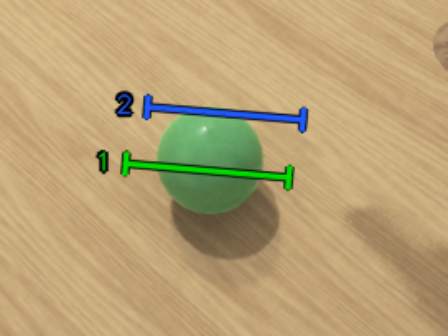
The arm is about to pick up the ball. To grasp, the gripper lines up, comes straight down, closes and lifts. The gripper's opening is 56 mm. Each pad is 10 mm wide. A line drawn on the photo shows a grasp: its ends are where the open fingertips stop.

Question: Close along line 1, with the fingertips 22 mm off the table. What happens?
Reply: It's held firmly, and lifts cleanly.
